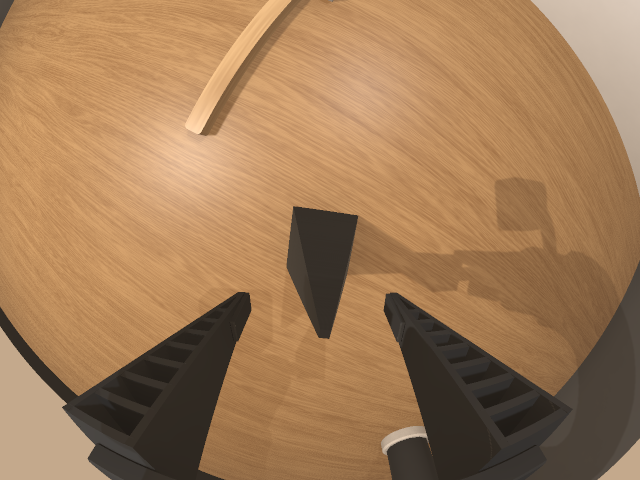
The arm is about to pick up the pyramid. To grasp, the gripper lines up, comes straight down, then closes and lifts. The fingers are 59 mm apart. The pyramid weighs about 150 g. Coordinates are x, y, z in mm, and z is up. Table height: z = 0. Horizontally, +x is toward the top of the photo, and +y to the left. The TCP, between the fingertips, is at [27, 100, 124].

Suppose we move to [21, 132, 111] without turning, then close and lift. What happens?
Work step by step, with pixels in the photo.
Open fingertips: [201, 295] and [312, 300]
Their height above the table: 111 mm
Way in: a finger hits the pyramid at [319, 334].
Answer: A finger hits the pyramid on the way in.

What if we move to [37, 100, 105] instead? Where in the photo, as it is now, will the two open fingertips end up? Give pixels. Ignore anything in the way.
[258, 264] and [377, 265]

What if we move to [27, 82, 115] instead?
[293, 292] and [415, 290]

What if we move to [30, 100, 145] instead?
[237, 322] and [397, 322]

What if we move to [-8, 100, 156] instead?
[247, 407] and [388, 407]
